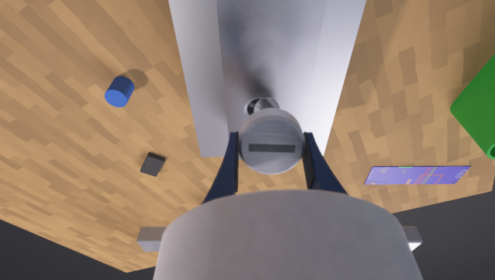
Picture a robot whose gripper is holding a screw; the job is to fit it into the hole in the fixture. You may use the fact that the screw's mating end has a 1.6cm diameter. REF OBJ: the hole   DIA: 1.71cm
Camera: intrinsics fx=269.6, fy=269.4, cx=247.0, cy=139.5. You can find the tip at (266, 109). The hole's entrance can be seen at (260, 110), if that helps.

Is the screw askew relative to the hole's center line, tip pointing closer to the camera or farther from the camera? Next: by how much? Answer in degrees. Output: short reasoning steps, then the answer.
Tip at (266, 109)
50 mm back along its center line: (271, 147)
If it were straight, that would be at (271, 174)
The difference has a component of 22.1 px closer to the camera
At about 1.39 px/mm, that's 22.1 / 1.39 = 15.9 mm
Its tail end leans asin(15.9 / 50) = 19° that way, so its tip points farther from the camera
Final answer: 19° farther

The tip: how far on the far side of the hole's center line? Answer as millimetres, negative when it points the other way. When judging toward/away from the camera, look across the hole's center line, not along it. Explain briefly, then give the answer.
Tip at (266, 109), hole at (260, 110)
Gap along the axis ≈ 3.9 mm
Pushed straight in, it lands at (266, 105)
Its miss has a component of 5.0 px closer to the camera
Scale that way ≈ 1.25 px/mm
Offset = 5.0 / 1.25 = 4.0 mm
Final answer: -4.0

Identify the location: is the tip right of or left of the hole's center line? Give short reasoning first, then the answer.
Tip at (266, 109), hole at (260, 110)
Gap along the axis ≈ 3.9 mm
Pushed straight in, it lands at (266, 105)
Its miss has a component of 6.4 px right
Scale that way ≈ 1.59 px/mm
Offset = 6.4 / 1.59 = 4.0 mm
Final answer: right
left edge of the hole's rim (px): (247, 111)
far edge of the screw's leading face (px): (267, 120)
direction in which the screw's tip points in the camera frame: [0.02, -0.45, 0.89]
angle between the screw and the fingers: 21°
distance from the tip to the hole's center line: 5.6 mm
